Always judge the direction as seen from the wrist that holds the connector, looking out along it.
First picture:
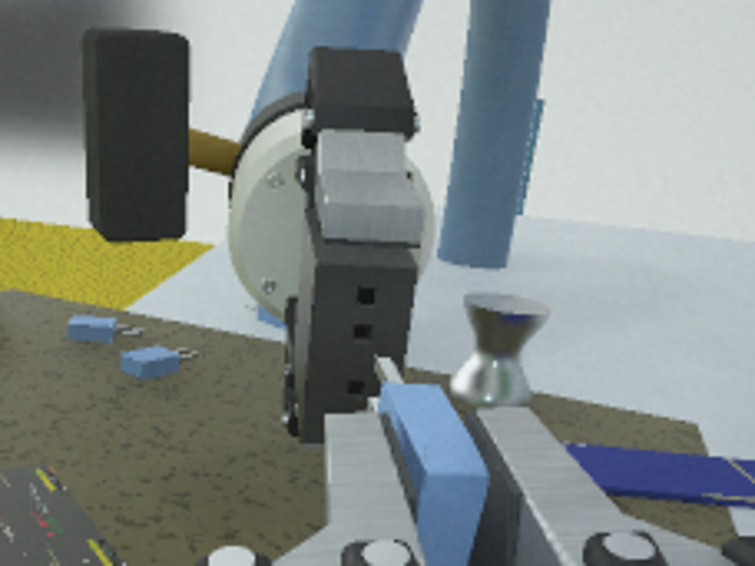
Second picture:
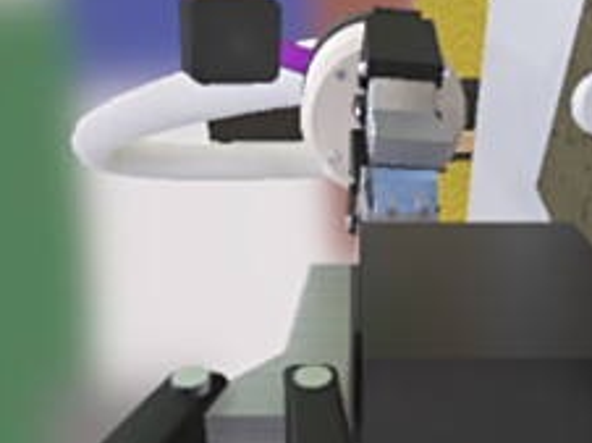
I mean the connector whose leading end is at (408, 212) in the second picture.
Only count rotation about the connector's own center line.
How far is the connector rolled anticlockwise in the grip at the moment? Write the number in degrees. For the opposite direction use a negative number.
-8

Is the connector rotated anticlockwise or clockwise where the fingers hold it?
Clockwise
